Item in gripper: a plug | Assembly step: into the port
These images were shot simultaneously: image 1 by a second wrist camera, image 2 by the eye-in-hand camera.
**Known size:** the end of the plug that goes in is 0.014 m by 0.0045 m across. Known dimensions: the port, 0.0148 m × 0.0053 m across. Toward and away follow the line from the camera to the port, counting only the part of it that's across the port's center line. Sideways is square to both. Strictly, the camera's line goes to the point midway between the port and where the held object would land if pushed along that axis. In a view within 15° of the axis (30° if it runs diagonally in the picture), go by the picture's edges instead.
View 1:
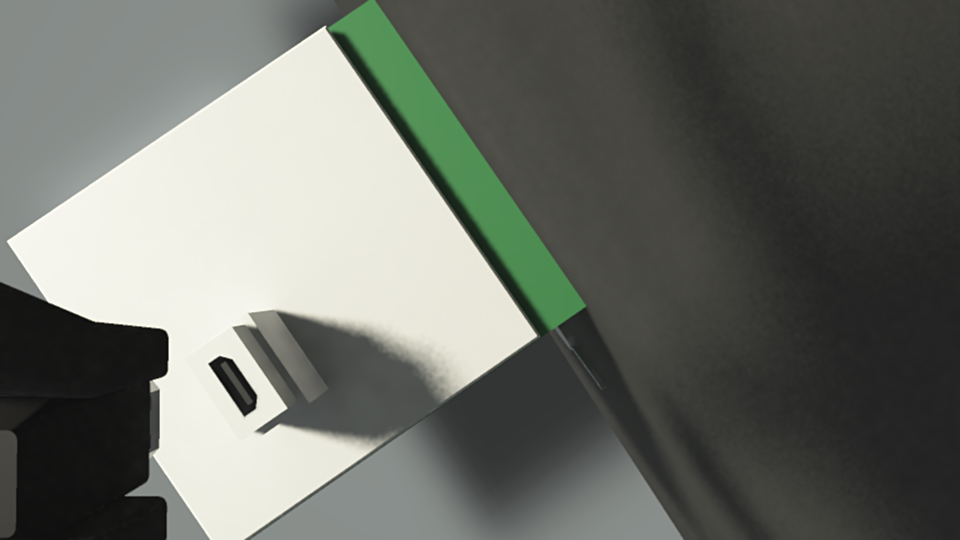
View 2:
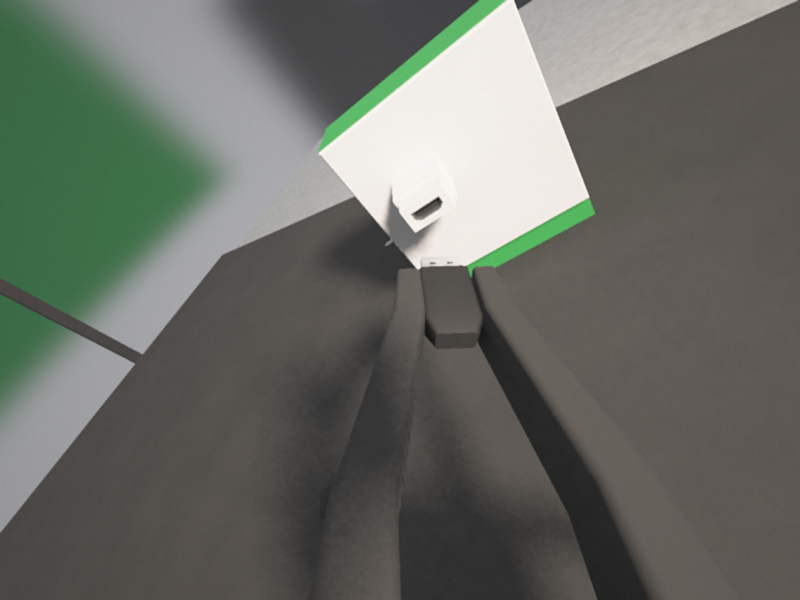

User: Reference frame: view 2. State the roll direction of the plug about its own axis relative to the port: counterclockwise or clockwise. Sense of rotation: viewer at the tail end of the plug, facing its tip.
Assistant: Clockwise

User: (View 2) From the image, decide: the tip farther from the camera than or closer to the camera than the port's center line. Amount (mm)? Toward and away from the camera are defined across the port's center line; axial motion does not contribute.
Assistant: Closer, 0.9 mm

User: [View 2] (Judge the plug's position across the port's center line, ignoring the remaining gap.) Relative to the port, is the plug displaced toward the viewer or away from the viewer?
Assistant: Toward the viewer

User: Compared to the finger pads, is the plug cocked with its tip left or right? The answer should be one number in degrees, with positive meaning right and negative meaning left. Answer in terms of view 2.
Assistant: 0.0
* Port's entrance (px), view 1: [235, 383]
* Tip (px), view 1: [147, 418]
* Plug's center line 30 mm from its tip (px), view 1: [40, 462]
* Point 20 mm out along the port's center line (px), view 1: [202, 397]
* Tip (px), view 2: [439, 261]
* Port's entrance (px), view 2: [427, 209]
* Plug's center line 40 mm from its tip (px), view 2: [456, 340]
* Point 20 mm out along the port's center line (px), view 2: [432, 232]
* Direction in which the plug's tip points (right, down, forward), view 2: [-0.04, -0.66, 0.75]
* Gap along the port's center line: 42.5 mm
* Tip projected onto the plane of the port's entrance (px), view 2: [428, 207]
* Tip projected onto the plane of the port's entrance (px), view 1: [231, 383]

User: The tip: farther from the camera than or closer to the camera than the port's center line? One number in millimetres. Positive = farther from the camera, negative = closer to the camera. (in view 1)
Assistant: 0.9

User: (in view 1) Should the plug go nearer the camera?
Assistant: Yes

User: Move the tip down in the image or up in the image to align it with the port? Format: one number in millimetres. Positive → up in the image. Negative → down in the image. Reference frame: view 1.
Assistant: -0.4
